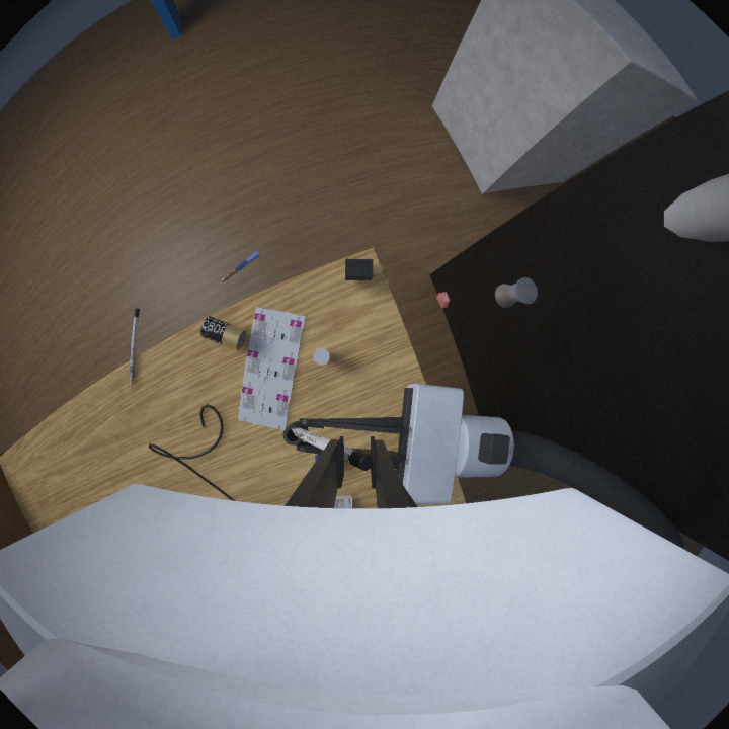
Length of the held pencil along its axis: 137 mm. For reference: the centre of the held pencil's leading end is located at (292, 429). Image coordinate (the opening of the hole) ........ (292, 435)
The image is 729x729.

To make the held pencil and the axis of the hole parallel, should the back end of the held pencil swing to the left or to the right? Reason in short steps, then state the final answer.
Leading end at (292, 429)
50 mm back along its center line: (310, 438)
If it were straight, that would be at (282, 435)
The difference has a component of 27.5 px to the right
At about 1.25 px/mm, that's 27.5 / 1.25 = 22.0 mm
Its back end leans asin(22.0 / 50) = 26° that way, so its leading end points to the left
=> Left

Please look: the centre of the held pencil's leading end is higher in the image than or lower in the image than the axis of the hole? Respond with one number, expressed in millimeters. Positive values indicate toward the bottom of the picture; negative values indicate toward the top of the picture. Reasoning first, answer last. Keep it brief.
Leading end at (292, 429), hole at (292, 435)
Gap along the axis ≈ 1.7 mm
Pushed straight in, it lands at (292, 429)
Its miss has a component of 6.4 px toward the top of the picture
Scale that way ≈ 1.04 px/mm
Offset = 6.4 / 1.04 = 6.2 mm
=> -6.2

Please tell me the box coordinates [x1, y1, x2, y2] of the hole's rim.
[286, 429, 298, 441]

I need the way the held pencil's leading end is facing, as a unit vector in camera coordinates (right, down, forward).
[-0.53, 0.04, 0.85]
